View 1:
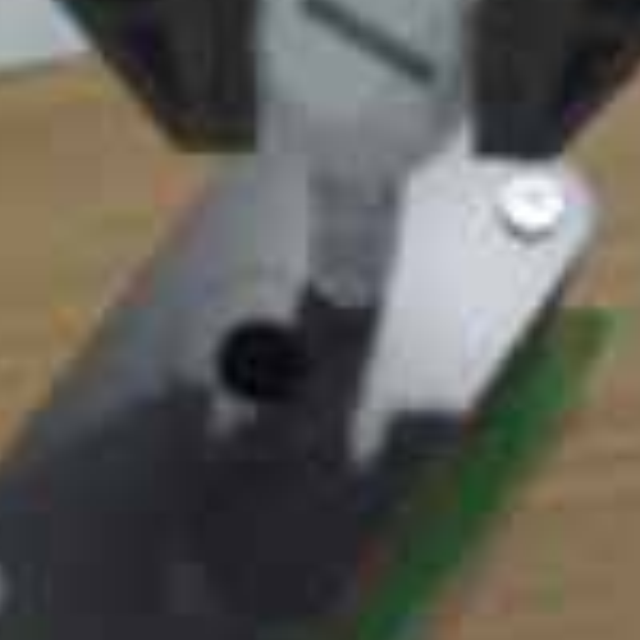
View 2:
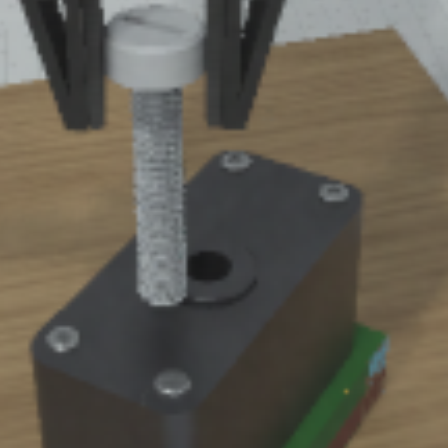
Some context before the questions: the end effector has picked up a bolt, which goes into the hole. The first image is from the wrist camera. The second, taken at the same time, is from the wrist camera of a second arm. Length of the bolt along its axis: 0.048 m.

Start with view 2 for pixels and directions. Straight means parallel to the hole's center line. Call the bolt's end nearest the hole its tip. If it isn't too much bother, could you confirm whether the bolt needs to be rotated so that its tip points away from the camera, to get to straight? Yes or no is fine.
Yes

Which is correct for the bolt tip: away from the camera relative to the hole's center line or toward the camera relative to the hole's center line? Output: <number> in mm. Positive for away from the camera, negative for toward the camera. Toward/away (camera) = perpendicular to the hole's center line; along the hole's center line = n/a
-8.8

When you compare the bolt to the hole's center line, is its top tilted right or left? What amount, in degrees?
0°
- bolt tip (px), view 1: (351, 264)
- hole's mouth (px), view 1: (261, 362)
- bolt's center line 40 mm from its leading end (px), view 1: (364, 86)
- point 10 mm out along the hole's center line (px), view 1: (259, 324)
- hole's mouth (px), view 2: (207, 266)
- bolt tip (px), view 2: (163, 292)
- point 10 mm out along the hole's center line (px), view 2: (206, 219)
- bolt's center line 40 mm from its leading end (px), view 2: (155, 75)
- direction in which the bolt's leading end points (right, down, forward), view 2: [0.02, 0.83, 0.56]
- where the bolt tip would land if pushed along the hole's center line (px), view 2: (163, 301)
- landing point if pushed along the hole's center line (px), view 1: (350, 272)

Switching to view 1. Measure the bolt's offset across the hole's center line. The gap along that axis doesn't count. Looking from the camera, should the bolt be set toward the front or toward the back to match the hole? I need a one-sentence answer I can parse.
It should be set toward the front.

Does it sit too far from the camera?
Yes.

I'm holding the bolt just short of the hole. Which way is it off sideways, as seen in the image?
Right.

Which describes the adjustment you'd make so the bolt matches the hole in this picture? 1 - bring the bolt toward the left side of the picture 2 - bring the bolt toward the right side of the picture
1
